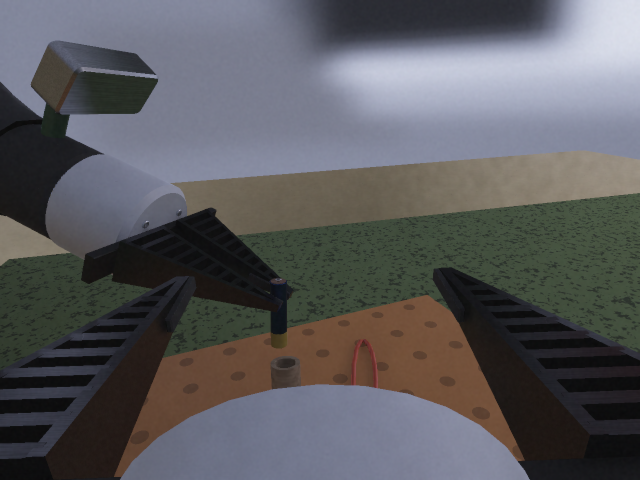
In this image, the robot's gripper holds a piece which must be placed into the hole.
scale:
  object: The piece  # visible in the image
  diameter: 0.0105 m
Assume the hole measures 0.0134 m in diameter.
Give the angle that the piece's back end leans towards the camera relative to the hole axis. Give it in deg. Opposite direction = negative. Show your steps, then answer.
If it were straight, the piece would be seen about 65° from end-on
It's seen about 60° from end-on
Its back end leans 65 - 60 = 5° nearer to the camera, so its tip points further from the camera
Final answer: 5
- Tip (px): (279, 344)
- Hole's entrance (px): (285, 362)
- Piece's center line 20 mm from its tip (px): (278, 316)
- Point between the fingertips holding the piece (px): (285, 300)
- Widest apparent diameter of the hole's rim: 21 px
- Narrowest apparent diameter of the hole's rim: 10 px
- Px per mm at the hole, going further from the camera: 0.7
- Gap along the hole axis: 11.8 mm
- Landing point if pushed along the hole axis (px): (279, 361)
